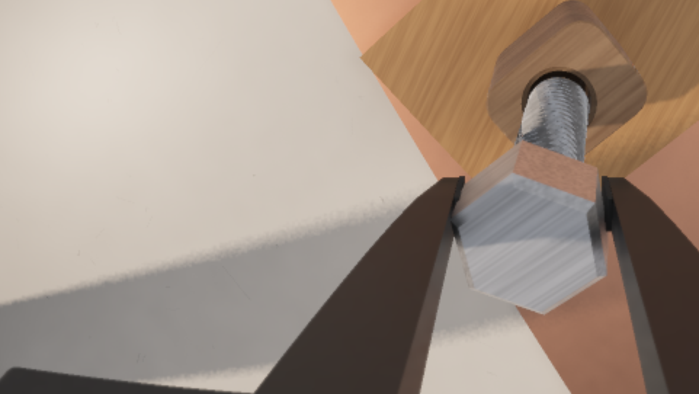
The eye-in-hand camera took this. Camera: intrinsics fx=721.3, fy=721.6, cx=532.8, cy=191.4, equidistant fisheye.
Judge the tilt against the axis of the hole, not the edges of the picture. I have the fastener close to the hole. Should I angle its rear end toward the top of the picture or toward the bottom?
Top

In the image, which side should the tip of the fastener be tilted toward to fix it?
Left

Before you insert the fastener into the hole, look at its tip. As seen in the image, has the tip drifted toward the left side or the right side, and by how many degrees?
The right side, 6 degrees
